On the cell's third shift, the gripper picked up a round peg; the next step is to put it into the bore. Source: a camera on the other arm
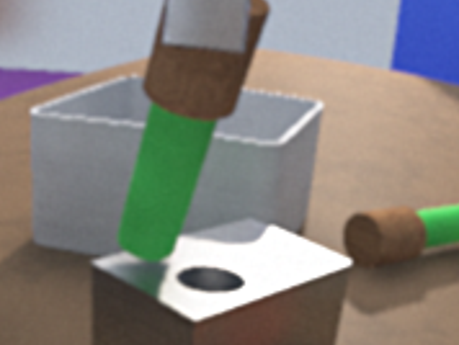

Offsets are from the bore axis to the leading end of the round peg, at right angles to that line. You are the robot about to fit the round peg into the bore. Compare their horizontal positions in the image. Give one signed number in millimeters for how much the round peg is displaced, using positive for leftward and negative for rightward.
+25 mm

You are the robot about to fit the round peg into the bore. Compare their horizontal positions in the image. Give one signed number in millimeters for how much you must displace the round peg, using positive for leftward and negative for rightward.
-25 mm

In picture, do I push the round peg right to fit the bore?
Yes

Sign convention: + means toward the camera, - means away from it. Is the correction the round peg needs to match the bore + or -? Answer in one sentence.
The correction is +.

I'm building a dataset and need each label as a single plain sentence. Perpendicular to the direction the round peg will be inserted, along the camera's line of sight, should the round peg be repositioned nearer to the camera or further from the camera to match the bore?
It should be repositioned nearer to the camera.

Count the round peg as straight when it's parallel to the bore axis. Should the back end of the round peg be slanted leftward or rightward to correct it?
It should be slanted leftward.

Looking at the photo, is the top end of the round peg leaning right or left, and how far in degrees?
Right, 11°

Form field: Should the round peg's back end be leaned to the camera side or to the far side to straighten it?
The back end should be leaned 17° to the far side.

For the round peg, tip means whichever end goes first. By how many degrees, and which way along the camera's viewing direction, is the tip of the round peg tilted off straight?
17° away from the camera

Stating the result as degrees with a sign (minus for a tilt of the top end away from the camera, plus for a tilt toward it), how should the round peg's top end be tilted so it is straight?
-17°
